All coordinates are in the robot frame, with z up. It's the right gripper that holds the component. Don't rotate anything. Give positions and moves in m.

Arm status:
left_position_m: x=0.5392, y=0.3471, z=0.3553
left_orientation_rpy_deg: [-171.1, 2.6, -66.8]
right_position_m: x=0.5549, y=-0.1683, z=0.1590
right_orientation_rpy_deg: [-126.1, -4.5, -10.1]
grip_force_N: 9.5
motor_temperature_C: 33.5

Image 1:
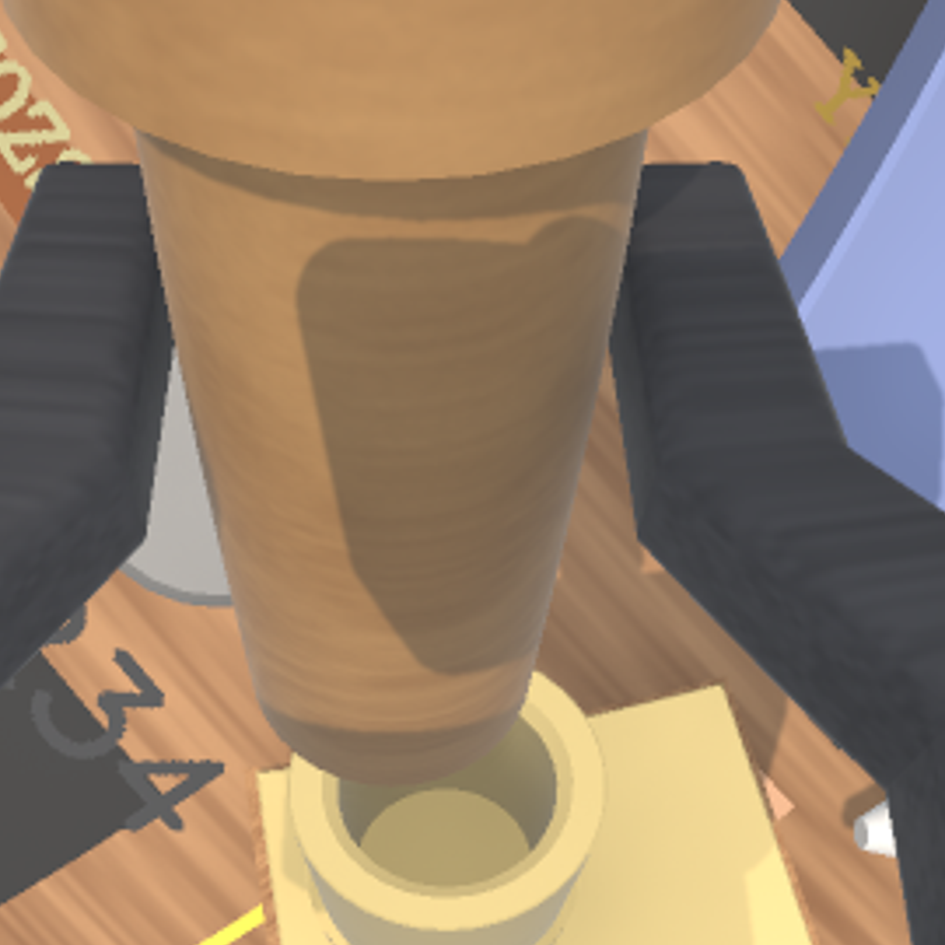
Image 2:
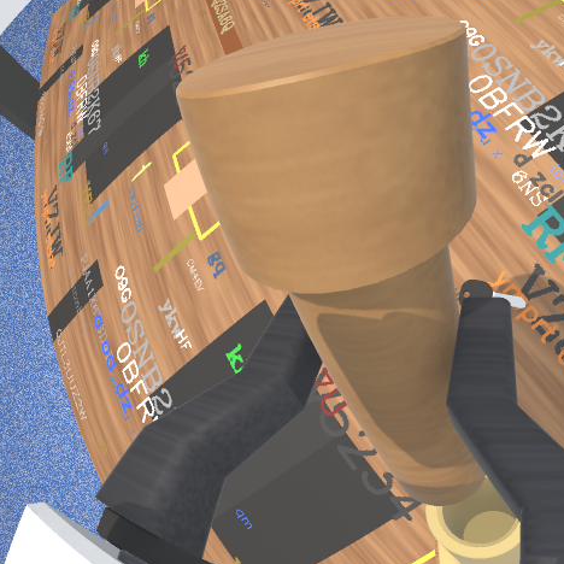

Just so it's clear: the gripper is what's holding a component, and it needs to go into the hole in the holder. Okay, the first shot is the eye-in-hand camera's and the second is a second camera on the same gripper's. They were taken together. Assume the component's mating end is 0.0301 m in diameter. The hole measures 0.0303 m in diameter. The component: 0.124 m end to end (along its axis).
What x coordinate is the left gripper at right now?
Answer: 0.5392
